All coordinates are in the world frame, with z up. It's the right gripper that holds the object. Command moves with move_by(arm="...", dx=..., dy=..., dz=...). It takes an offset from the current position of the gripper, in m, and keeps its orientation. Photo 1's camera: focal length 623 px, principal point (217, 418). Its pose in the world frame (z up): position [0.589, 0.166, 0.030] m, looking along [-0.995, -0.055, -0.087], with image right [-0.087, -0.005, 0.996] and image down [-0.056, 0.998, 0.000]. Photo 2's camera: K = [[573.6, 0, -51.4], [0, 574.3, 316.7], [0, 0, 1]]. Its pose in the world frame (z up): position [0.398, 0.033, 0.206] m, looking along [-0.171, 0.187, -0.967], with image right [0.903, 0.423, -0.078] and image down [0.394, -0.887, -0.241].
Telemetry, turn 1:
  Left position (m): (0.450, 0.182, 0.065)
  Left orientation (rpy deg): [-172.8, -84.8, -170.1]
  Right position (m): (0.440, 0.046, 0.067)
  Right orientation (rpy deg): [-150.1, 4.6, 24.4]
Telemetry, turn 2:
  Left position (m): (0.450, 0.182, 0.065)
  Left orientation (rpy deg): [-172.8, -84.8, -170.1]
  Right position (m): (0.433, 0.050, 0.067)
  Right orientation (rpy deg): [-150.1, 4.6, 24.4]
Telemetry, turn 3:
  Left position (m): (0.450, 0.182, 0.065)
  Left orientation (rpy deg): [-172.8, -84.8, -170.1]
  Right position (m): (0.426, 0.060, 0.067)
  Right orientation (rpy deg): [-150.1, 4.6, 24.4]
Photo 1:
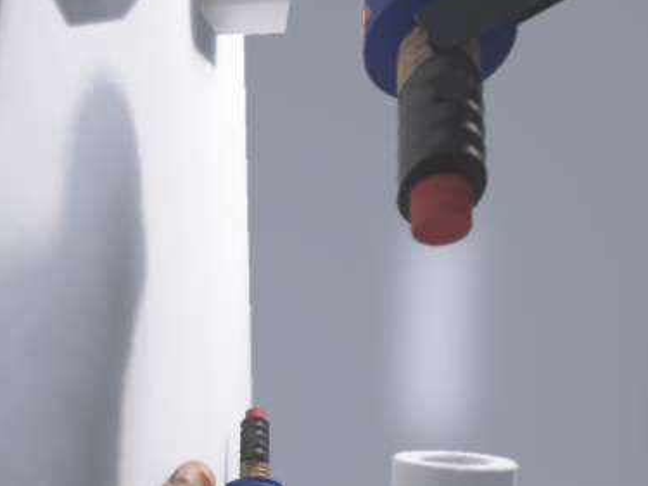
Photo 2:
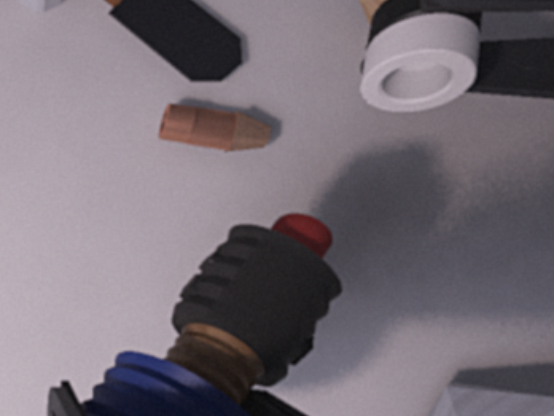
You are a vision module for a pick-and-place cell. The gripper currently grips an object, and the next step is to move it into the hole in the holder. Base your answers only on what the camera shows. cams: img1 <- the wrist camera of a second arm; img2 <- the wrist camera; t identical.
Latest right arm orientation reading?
[-150.1, 4.6, 24.4]
